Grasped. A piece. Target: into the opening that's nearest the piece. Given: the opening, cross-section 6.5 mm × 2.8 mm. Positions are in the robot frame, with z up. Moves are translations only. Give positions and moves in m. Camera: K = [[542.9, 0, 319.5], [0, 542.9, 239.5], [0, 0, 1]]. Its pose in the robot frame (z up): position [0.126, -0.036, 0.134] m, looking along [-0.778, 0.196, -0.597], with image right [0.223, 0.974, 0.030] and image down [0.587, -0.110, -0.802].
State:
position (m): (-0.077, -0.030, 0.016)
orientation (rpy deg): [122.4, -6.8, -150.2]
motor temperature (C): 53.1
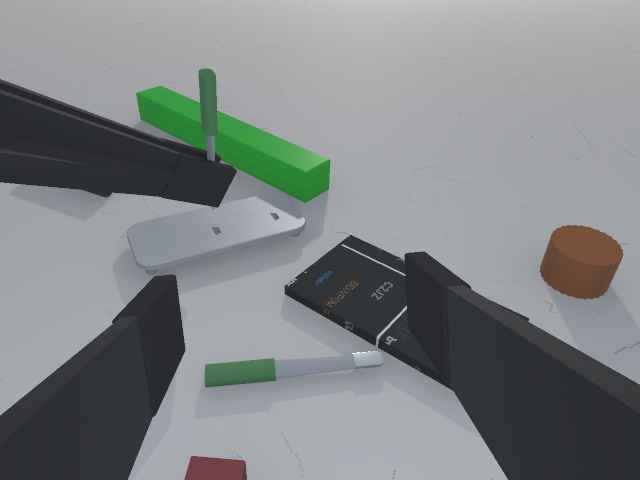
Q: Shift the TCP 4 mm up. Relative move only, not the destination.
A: (0.000, 0.000, 0.004)

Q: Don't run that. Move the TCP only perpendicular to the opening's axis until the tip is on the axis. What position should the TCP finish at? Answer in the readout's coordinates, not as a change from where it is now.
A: (-0.076, -0.030, 0.016)
